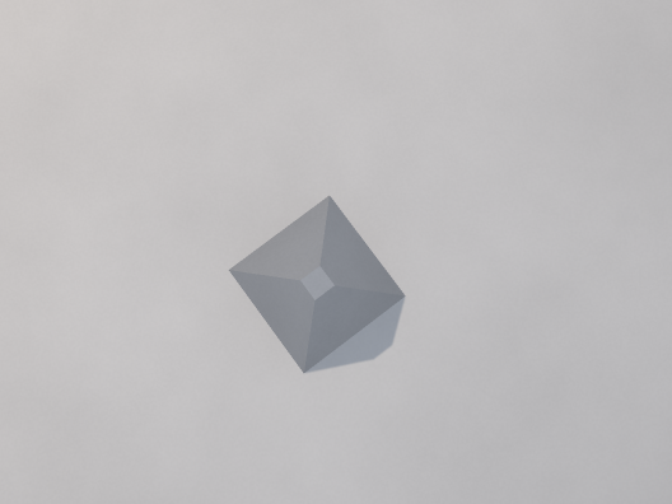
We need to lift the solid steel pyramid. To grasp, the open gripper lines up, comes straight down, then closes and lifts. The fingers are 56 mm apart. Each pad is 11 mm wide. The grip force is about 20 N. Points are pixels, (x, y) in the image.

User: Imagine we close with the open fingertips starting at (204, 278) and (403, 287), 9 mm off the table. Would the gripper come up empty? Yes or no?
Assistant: Yes
